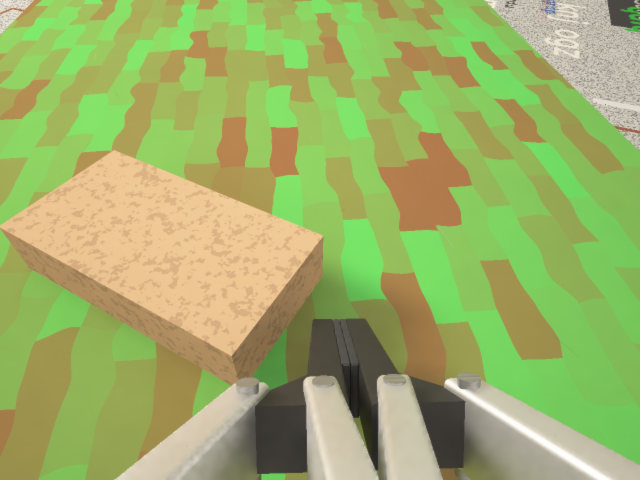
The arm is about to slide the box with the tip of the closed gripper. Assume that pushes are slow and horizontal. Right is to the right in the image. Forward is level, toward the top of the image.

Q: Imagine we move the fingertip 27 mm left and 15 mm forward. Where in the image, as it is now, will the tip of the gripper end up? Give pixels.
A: [260, 301]

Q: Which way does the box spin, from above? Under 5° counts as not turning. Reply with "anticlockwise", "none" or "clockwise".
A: none
